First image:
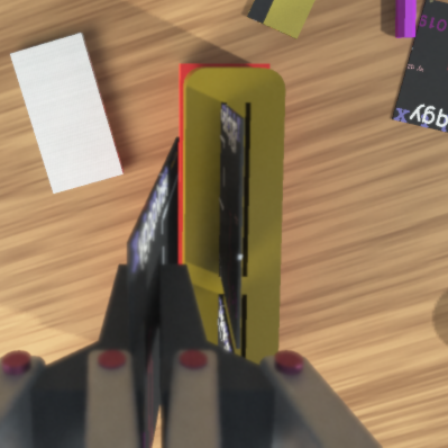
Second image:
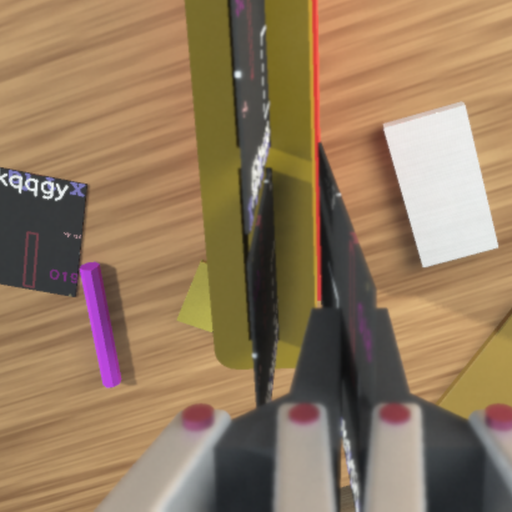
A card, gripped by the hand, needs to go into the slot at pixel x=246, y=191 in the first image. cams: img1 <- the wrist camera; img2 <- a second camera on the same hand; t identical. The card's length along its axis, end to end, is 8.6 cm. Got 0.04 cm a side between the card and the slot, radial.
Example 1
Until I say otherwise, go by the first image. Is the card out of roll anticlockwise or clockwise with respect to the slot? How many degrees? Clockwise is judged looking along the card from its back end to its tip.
0°

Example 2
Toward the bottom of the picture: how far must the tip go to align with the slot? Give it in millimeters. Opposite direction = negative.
-9.0

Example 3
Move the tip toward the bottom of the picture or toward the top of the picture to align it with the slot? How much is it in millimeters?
Up, 9.0 mm

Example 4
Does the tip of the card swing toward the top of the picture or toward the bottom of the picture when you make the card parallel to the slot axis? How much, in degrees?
Down, 5°

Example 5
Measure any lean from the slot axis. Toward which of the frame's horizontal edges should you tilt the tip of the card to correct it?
Toward the bottom edge

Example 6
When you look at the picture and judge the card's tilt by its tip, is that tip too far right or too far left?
The tip is too far right.

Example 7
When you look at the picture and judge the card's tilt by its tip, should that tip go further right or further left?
The tip should go further left.
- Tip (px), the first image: (177, 224)
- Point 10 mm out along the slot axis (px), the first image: (250, 198)
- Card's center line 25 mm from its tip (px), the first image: (169, 256)
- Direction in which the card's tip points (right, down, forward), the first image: [0.13, -0.21, 0.97]
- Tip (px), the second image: (321, 239)
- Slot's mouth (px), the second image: (246, 258)
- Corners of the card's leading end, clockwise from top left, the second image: (317, 147), (321, 146), (324, 324), (321, 324)
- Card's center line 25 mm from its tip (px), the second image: (331, 279)
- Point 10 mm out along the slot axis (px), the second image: (242, 276)
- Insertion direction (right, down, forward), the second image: [-0.03, -0.37, 0.93]
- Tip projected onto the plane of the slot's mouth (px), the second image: (321, 228)
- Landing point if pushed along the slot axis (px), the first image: (177, 219)

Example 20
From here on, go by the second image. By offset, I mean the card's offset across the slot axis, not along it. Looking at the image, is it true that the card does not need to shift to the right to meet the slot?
Yes

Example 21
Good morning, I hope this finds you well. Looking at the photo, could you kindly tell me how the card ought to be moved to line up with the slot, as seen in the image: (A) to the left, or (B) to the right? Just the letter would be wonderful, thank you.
A
